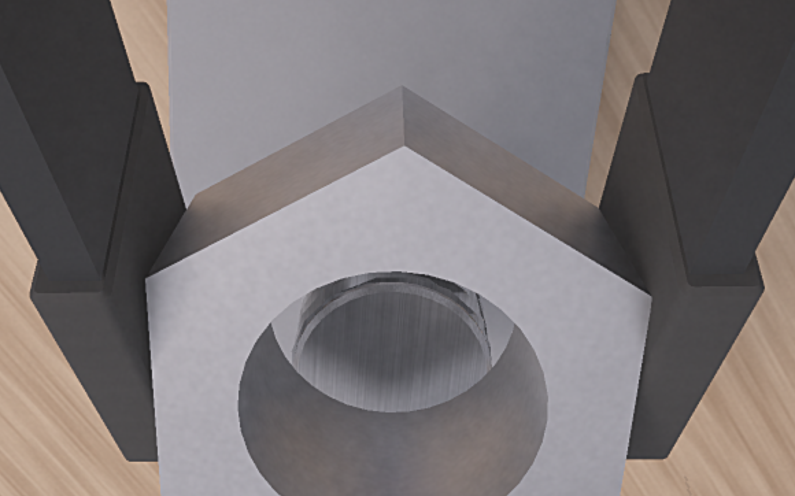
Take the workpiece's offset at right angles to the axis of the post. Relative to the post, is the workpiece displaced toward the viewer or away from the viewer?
Toward the viewer

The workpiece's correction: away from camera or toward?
Away from the camera.
